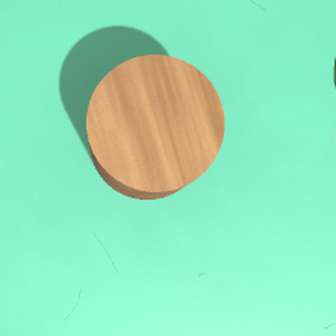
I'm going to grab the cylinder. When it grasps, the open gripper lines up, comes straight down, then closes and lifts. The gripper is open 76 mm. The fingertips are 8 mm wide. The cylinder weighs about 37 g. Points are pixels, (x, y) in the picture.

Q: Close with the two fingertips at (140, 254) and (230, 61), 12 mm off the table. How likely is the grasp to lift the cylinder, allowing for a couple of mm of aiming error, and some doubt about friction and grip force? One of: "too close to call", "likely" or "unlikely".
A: too close to call
